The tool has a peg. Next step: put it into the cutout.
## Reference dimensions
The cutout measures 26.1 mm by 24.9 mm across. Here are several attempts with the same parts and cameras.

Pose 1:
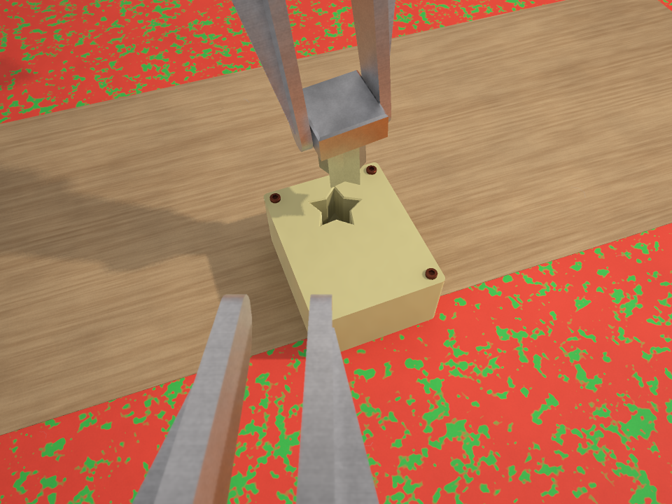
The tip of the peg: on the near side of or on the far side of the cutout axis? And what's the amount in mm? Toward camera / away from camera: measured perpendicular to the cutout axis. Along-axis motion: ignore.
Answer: Far side, 1.4 mm
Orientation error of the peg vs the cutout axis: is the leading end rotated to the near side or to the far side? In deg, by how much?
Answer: Far side, 4°
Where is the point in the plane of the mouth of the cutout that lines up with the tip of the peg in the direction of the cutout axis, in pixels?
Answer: (343, 204)

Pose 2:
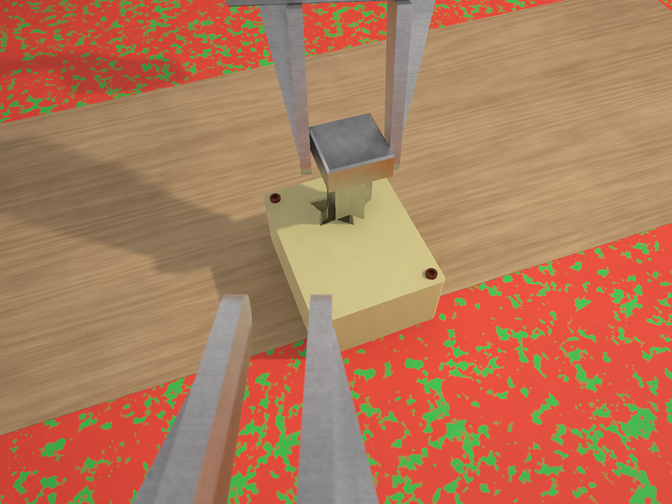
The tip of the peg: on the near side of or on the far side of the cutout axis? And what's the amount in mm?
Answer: Near side, 2.3 mm
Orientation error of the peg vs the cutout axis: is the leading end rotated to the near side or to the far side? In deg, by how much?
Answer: 0°
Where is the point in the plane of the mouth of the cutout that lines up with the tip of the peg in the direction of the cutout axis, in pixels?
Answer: (349, 210)

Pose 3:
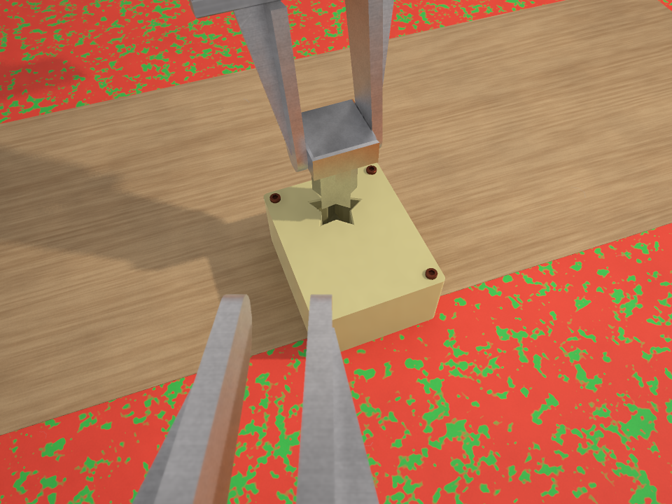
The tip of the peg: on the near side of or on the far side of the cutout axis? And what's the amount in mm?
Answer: 0.0 mm
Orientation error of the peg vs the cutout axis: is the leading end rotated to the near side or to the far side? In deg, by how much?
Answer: 0°
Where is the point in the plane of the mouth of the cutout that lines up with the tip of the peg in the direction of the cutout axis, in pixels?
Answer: (335, 207)

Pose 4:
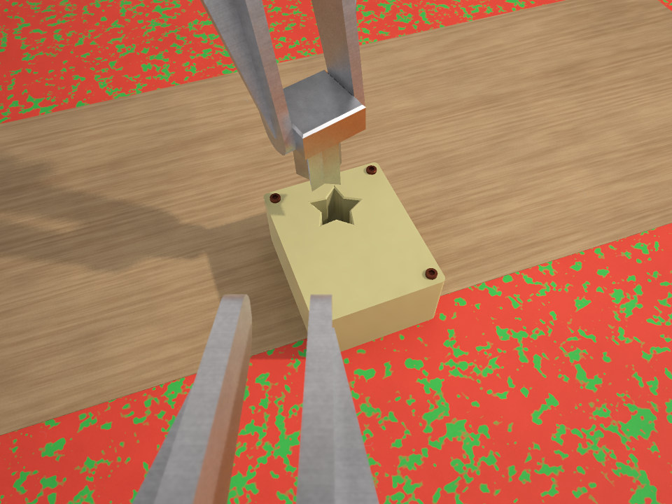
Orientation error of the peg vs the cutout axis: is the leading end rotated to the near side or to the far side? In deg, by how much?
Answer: 0°
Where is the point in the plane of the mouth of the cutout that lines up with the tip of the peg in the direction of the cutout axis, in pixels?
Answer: (322, 207)

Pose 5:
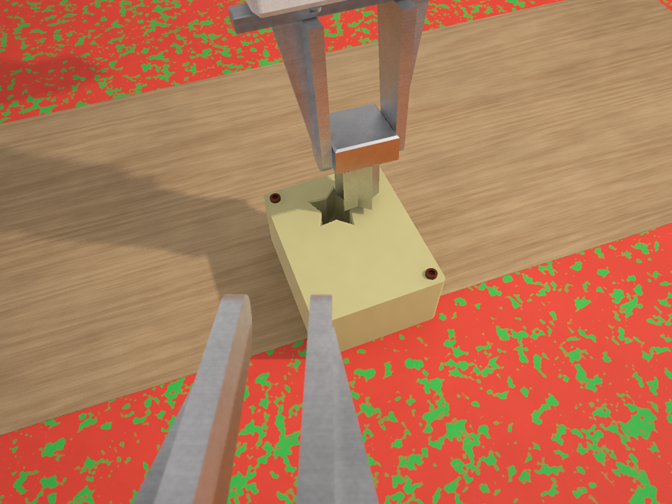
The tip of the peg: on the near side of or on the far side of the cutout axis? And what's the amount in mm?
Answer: Far side, 4.2 mm
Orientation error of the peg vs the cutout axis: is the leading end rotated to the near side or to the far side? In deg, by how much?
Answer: Near side, 8°
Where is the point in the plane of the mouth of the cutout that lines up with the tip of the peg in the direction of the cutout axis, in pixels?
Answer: (357, 200)
